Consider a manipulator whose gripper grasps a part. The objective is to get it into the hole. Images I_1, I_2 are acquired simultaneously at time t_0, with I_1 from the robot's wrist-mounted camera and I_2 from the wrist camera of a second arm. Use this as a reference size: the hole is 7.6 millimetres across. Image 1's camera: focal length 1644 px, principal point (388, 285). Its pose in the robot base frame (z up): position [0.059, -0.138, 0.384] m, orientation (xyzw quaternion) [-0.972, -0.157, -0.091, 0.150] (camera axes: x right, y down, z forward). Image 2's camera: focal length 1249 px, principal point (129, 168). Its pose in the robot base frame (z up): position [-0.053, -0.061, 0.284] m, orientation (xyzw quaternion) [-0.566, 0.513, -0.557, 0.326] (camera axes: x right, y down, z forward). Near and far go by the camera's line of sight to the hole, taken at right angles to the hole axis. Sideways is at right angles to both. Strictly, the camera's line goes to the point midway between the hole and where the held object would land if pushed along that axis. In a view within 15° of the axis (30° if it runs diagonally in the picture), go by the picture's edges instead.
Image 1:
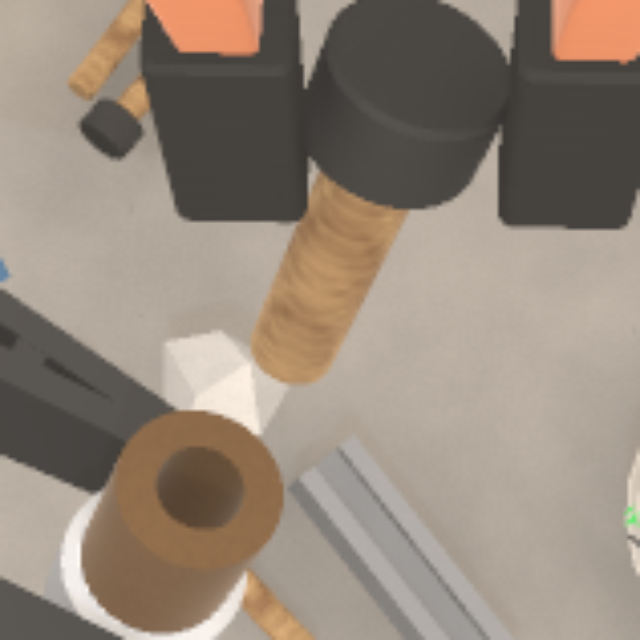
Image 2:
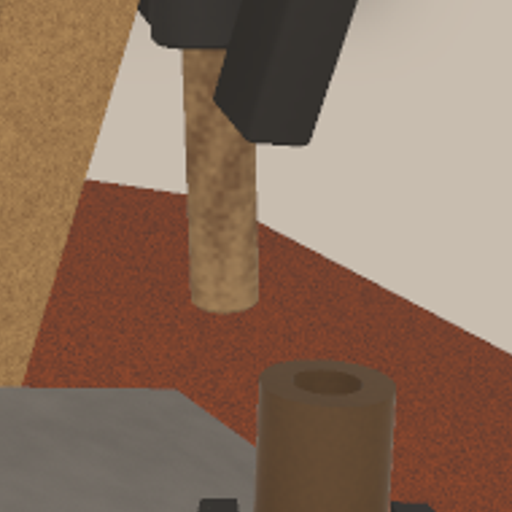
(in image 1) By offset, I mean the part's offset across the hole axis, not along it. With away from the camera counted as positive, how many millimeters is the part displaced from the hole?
11 mm
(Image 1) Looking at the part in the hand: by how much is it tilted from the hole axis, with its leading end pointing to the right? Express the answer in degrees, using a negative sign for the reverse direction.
+4
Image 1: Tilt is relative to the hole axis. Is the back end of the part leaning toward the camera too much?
No
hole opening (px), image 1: (200, 487)
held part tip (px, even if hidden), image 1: (290, 351)
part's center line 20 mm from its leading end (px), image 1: (356, 208)
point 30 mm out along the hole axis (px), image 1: (300, 318)
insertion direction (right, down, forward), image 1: [-0.32, 0.49, 0.81]
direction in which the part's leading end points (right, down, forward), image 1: [-0.29, 0.57, 0.77]
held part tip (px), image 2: (225, 302)
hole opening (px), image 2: (327, 382)
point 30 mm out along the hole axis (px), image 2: (341, 102)
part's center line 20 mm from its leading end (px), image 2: (219, 118)
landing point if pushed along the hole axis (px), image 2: (222, 375)
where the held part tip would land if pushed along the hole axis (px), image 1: (265, 393)
